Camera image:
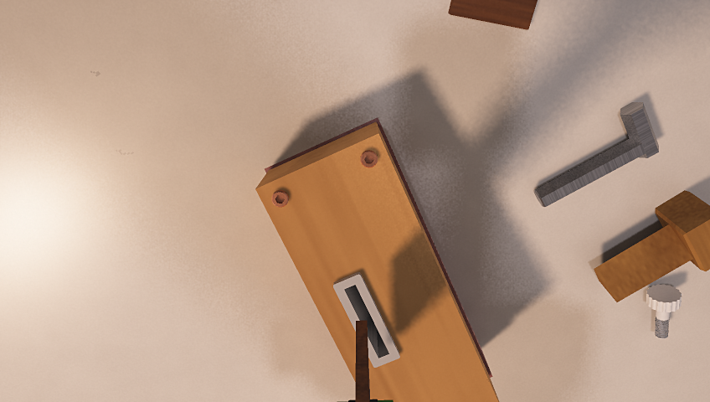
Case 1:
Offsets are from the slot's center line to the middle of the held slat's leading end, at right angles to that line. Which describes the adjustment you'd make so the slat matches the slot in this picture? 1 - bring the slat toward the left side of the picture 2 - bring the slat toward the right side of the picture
2
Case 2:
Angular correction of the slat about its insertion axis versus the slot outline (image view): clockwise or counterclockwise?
counterclockwise
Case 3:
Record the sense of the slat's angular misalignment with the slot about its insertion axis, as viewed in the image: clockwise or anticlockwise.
clockwise
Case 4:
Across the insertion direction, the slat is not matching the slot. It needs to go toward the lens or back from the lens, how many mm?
Toward the lens, 4.3 mm.
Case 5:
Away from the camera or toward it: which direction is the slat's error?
Away from the camera.
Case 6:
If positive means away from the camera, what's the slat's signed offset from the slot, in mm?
+4.3 mm
